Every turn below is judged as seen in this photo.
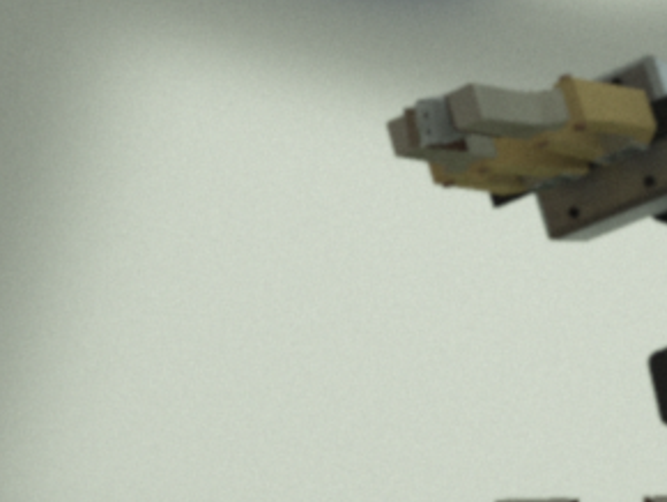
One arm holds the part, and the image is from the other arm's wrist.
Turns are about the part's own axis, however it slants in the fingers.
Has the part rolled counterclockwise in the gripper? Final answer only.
No
